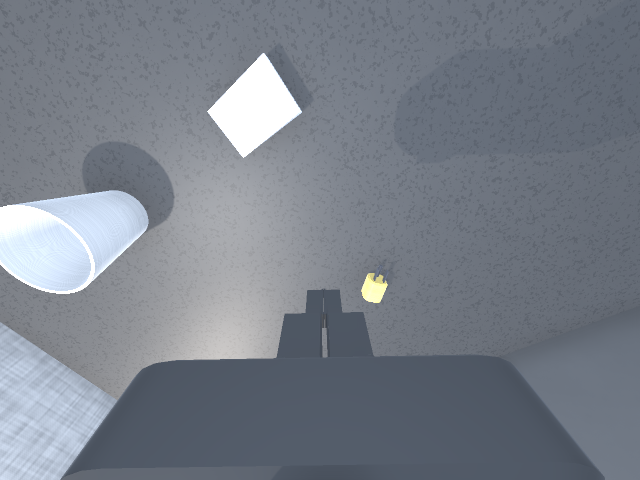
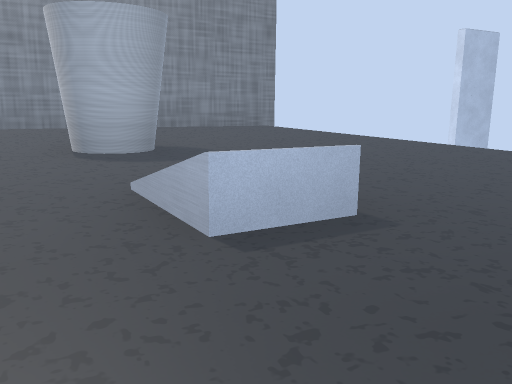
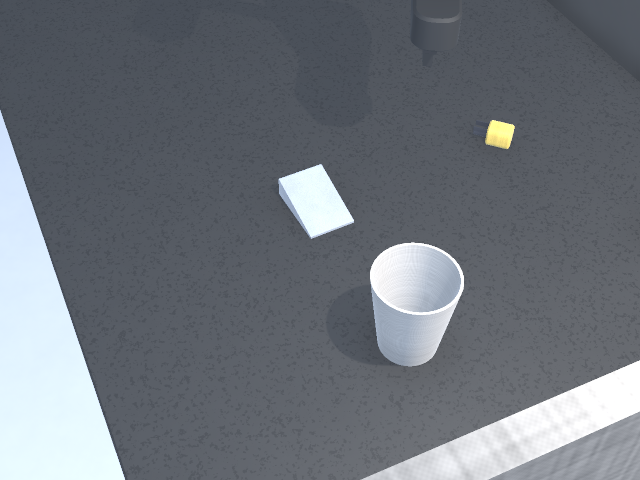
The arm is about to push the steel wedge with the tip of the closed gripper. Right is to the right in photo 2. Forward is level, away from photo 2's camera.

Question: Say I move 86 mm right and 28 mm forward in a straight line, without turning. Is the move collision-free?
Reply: Yes.
